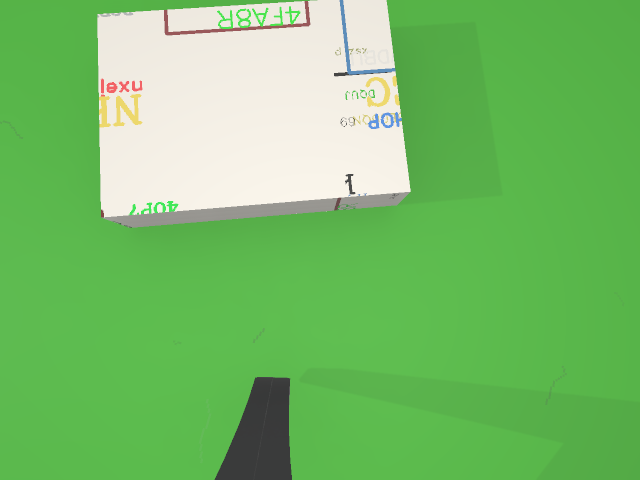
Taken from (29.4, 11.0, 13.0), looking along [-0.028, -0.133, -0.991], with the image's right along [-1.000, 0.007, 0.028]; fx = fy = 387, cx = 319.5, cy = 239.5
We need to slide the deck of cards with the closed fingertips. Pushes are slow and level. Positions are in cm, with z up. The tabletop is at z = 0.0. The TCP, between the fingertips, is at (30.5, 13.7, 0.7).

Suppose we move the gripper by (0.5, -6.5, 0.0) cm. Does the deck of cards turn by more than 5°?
No
